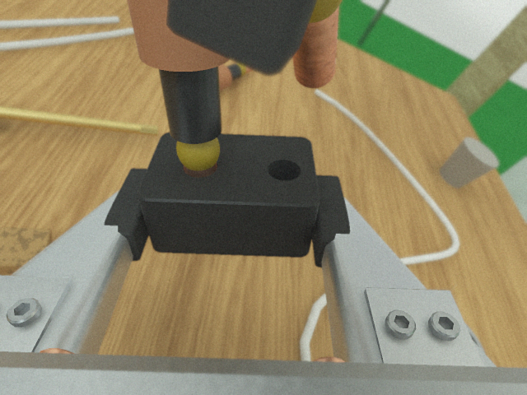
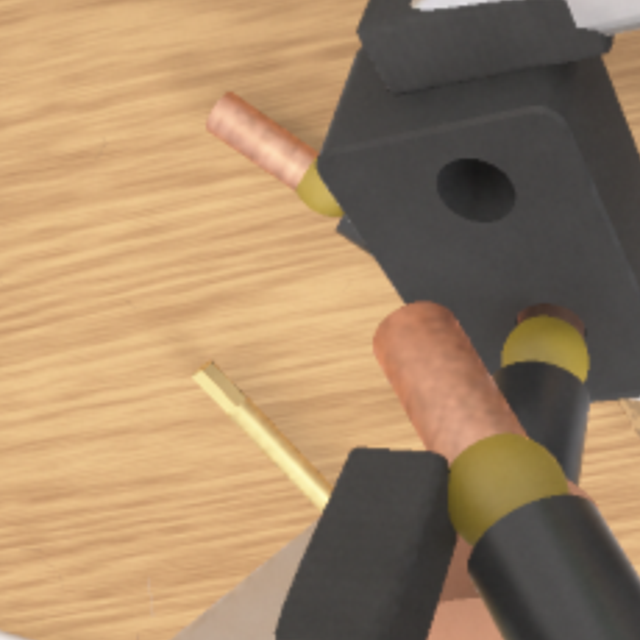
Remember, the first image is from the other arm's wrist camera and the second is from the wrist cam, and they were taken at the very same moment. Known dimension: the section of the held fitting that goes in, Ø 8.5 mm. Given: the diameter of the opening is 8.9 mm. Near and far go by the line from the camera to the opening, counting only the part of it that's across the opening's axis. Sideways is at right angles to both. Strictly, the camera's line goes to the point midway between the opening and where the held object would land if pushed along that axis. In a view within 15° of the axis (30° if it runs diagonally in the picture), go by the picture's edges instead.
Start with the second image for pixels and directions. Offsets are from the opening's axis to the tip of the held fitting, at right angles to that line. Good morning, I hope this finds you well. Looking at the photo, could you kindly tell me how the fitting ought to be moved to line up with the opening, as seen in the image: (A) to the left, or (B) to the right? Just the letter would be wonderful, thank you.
B
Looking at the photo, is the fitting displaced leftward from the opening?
Yes
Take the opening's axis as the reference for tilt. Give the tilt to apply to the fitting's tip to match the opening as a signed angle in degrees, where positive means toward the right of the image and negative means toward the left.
+31°
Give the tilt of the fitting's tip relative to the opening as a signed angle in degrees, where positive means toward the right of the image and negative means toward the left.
-31°
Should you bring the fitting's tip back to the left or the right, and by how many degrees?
The right, 31°
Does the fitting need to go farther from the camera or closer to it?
Farther from the camera, by 4 mm.
